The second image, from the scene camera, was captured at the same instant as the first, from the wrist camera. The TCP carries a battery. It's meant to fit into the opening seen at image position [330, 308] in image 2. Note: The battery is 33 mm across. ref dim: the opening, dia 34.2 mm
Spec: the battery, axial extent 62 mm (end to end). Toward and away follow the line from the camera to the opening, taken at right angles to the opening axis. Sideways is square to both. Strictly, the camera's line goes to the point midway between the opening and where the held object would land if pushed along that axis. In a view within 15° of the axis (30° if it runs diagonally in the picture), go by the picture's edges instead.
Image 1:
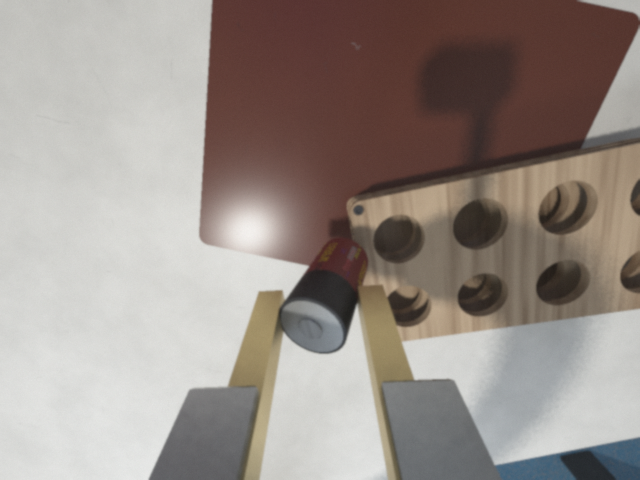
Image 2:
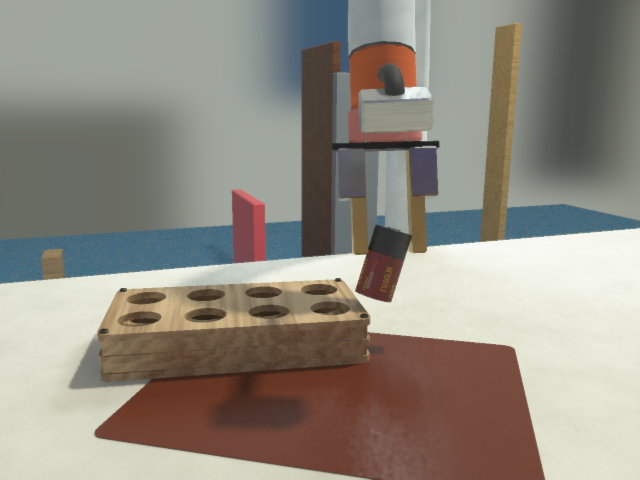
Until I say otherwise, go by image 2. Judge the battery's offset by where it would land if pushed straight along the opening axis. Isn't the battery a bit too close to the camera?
No
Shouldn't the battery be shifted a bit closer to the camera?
Yes
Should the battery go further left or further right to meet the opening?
left
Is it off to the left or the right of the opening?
right
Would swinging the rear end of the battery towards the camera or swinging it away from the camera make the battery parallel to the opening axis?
Towards
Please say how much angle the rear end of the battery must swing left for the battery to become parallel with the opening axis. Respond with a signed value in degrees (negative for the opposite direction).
16
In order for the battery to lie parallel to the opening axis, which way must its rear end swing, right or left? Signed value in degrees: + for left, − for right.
16
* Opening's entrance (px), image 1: [398, 239]
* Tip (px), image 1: [343, 259]
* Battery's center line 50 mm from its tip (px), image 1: [318, 310]
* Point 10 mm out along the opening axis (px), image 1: [403, 243]
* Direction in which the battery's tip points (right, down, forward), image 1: [0.33, -0.42, 0.84]
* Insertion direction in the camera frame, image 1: [0.05, -0.27, 0.96]
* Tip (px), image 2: [372, 296]
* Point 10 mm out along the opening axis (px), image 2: [330, 296]
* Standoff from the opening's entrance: 6.5 mm
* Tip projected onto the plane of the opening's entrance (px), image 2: [372, 303]
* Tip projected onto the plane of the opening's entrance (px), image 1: [343, 256]
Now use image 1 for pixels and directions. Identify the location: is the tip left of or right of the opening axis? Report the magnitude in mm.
Left, 38.4 mm
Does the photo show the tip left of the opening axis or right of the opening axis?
Left
